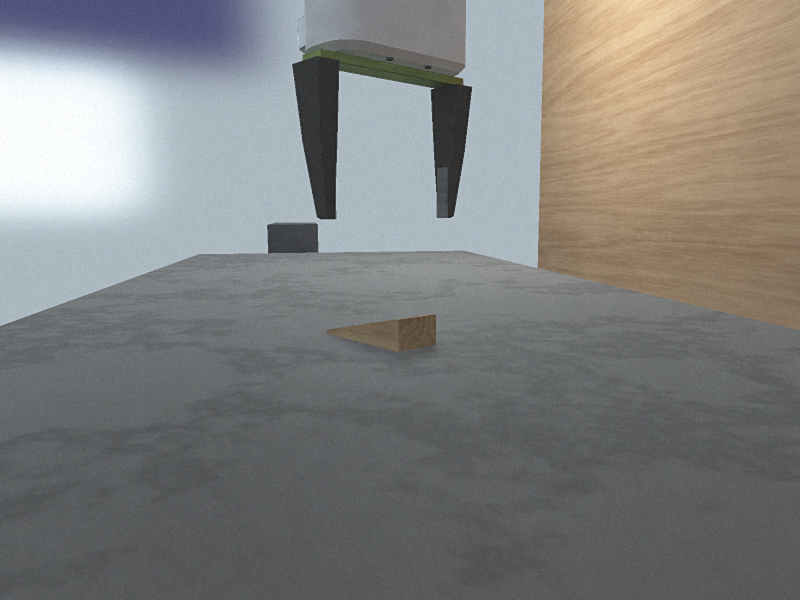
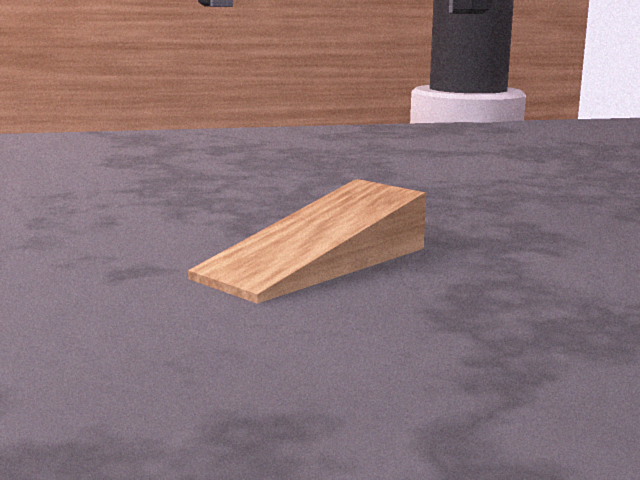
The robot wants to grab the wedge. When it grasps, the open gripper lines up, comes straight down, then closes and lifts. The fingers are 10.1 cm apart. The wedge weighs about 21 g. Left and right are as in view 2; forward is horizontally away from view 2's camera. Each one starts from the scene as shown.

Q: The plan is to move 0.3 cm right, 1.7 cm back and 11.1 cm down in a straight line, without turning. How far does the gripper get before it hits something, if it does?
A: About 8.8 cm

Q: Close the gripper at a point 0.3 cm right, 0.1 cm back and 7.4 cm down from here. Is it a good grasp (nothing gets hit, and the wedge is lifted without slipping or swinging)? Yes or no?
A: Yes

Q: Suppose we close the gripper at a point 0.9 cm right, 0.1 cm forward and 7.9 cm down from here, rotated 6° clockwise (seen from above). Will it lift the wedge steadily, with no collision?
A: Yes

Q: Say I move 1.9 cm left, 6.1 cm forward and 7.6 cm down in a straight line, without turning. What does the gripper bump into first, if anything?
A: The wedge

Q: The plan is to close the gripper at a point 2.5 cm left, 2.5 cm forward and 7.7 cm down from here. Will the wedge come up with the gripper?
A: No.

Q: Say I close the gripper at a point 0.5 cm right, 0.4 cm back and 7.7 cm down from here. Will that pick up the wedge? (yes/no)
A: yes
